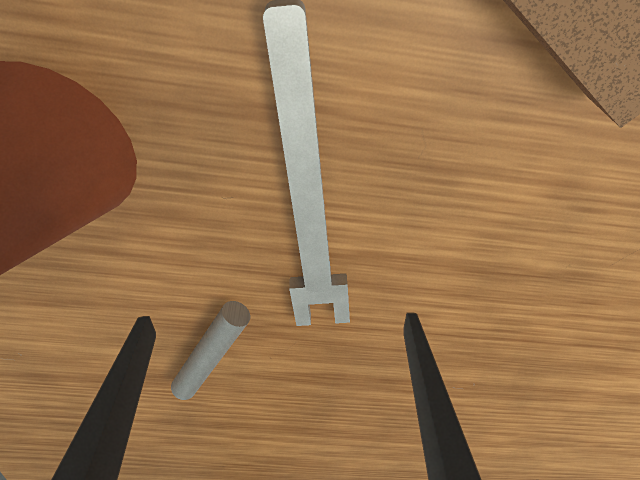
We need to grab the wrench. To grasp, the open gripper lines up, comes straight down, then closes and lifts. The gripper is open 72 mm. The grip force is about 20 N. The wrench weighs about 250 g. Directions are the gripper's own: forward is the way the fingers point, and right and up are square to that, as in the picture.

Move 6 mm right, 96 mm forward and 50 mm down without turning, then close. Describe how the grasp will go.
The fingers miss it, and close on air.

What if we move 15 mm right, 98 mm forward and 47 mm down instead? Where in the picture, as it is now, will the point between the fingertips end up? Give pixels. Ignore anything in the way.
[323, 226]

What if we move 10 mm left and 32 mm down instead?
[256, 383]

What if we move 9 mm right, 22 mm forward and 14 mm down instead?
[310, 296]

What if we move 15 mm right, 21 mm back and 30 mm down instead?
[331, 441]
